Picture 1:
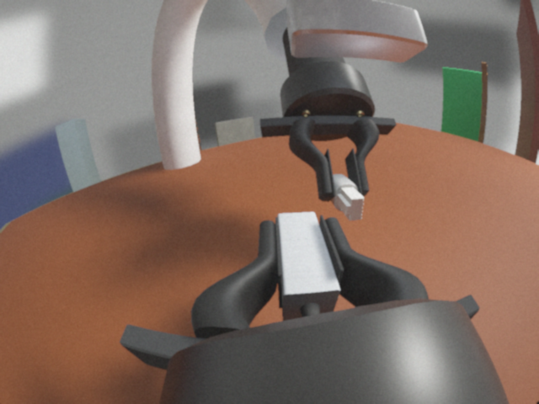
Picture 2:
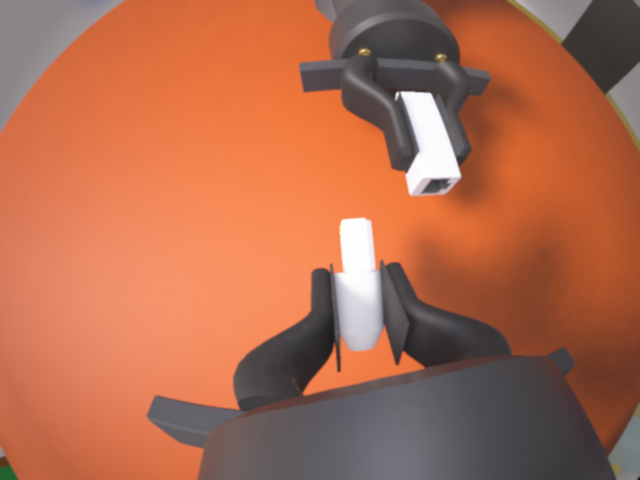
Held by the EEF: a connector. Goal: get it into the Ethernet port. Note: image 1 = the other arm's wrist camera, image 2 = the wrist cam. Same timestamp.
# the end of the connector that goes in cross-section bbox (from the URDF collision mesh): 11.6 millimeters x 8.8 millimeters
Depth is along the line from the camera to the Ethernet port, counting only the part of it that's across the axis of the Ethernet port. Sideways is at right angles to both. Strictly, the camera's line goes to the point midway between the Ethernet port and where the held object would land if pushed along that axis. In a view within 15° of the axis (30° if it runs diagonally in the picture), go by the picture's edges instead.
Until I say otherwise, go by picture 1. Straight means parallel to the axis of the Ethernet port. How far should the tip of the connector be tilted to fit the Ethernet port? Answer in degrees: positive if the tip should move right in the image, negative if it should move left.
-3°

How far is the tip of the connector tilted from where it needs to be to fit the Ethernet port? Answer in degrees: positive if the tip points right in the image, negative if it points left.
+3°

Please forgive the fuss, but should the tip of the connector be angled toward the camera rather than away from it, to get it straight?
No
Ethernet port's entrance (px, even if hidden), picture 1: x=295, y=229
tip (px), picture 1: x=356, y=209
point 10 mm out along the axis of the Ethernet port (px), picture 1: x=293, y=215
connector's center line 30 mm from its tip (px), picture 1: x=338, y=188
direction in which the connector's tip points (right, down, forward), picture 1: [0.00, 0.38, -0.92]
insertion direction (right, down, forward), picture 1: [0.00, 0.47, -0.88]
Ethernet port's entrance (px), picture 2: x=434, y=186
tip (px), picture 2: x=351, y=223
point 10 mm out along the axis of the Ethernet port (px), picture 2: x=440, y=213
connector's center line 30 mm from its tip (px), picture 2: x=359, y=320
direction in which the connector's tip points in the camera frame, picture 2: [-0.07, -0.99, 0.14]
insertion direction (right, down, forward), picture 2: [-0.07, -0.97, 0.23]
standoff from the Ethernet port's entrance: 1.1 cm
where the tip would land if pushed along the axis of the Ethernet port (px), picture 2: x=348, y=190
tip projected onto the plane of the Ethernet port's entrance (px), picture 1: x=365, y=223

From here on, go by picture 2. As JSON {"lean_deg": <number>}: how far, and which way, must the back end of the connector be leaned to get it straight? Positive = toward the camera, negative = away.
{"lean_deg": 5}

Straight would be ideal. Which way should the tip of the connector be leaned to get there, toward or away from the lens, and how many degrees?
Away from the lens, 5°
